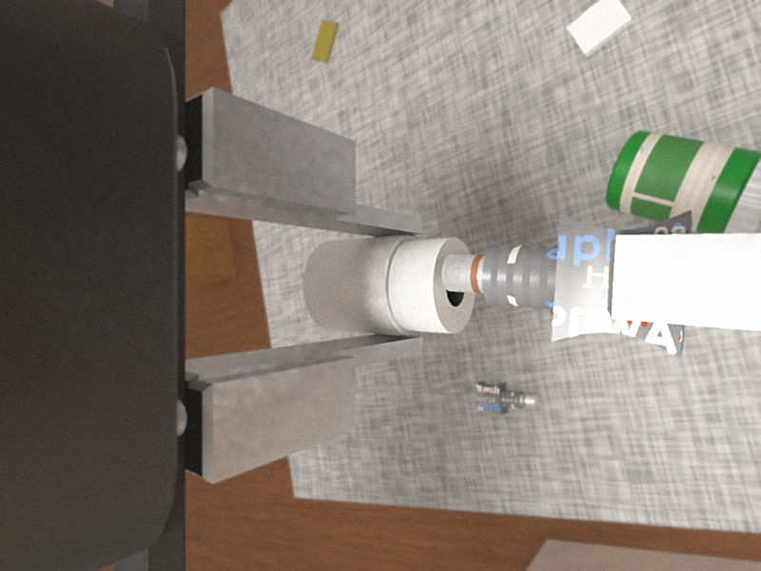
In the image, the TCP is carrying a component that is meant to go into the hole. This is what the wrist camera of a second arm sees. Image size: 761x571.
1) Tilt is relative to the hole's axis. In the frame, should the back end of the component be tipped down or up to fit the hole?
up

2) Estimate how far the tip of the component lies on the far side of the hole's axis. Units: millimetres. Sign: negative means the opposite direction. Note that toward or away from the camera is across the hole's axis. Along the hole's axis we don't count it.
-5.1

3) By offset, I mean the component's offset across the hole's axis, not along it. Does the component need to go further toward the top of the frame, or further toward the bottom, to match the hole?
Further toward the bottom

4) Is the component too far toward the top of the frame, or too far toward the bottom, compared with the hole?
Too far toward the top
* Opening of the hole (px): x=455, y=285
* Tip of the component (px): x=449, y=272
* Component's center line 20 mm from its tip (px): x=538, y=277
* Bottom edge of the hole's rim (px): x=456, y=305
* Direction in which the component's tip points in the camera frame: [-0.81, -0.06, 0.58]
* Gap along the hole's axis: 0.9 mm
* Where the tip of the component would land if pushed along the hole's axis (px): x=445, y=272
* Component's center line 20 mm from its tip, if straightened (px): x=538, y=271
